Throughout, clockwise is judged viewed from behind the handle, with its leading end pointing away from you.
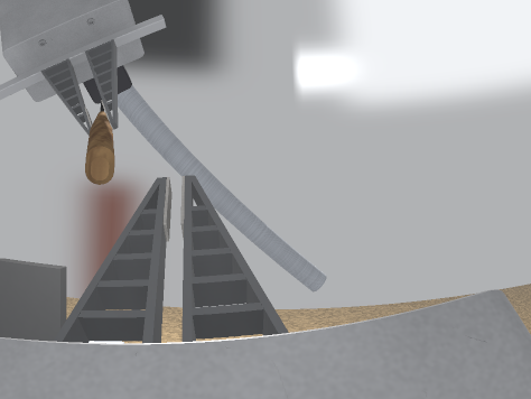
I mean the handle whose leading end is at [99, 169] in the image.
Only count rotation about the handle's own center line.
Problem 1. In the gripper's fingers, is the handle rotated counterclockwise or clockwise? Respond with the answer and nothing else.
counterclockwise
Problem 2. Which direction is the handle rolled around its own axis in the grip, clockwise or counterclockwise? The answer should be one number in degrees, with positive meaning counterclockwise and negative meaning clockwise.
28
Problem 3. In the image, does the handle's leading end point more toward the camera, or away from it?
toward
